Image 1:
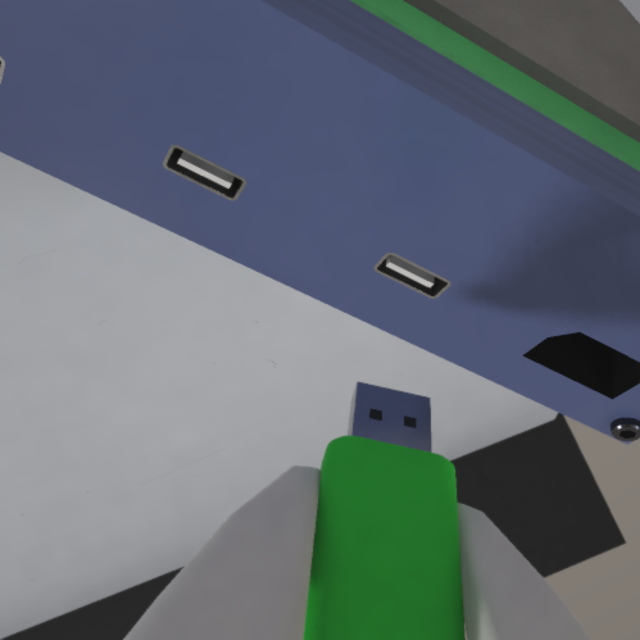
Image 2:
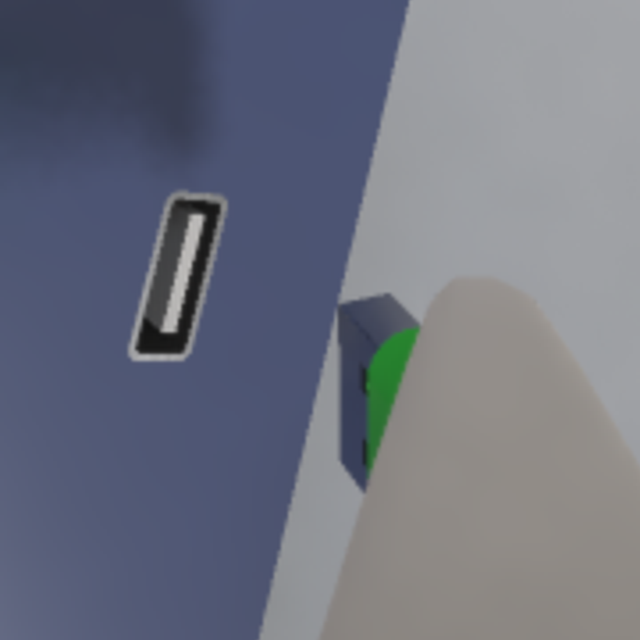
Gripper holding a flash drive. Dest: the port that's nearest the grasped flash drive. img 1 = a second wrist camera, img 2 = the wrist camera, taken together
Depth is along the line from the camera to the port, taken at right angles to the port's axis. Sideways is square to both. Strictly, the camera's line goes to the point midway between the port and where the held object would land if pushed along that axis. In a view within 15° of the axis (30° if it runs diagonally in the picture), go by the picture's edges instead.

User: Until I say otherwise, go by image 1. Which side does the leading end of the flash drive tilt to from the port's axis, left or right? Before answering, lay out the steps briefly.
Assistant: Leading end at (390, 398)
30 mm back along its center line: (381, 603)
If it were straight, that would be at (364, 622)
The difference has a component of 14.6 px right
At about 8.38 px/mm, that's 14.6 / 8.38 = 1.7 mm
Its back end leans asin(1.7 / 30) = 3° that way, so its leading end points left
Answer: Left

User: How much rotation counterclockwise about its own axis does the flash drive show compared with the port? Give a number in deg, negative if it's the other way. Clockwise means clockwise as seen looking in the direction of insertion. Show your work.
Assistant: Across its leading end, its midline runs from (354, 389) to (427, 406)
Matched to the port, that would run from (358, 382) to (422, 413)
So it's rolled about 17° counterclockwise
Answer: 17

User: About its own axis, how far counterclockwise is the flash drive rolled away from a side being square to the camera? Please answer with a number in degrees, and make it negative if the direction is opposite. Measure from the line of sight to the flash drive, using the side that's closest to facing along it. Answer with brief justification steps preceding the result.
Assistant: Across its leading end, its midline runs from (354, 389) to (427, 406)
Square to the camera, that would run from (353, 395) to (428, 400)
So it's rolled about 12° clockwise
Answer: -12

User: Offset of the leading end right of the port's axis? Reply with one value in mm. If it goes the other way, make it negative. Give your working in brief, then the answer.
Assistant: Leading end at (390, 398), port at (412, 275)
Gap along the axis ≈ 21.9 mm
Pushed straight in, it lands at (403, 290)
Its miss has a component of 7.4 px left
Scale that way ≈ 5.45 px/mm
Offset = 7.4 / 5.45 = 1.4 mm
Answer: -1.4

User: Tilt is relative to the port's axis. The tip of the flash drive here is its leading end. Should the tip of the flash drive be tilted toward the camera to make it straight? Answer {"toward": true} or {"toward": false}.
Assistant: {"toward": true}

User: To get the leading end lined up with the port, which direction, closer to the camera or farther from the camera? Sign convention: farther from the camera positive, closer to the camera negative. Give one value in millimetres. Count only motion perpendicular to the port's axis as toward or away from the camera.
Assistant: -4.3

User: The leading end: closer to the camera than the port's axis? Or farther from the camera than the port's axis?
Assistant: Farther

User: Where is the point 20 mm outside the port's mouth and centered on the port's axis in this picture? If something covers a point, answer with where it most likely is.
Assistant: (402, 373)

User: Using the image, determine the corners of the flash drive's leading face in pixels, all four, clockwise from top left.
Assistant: (357, 380), (430, 396), (423, 415), (350, 399)

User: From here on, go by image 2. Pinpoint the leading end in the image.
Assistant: (365, 376)

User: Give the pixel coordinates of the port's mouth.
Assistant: (178, 276)

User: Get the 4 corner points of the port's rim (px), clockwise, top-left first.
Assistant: (172, 198), (222, 201), (184, 354), (133, 353)

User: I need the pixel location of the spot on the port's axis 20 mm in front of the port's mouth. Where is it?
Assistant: (302, 376)

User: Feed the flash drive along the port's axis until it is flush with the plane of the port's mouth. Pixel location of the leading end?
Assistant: (225, 268)

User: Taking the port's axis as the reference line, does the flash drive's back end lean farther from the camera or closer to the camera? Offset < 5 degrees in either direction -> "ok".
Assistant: Closer
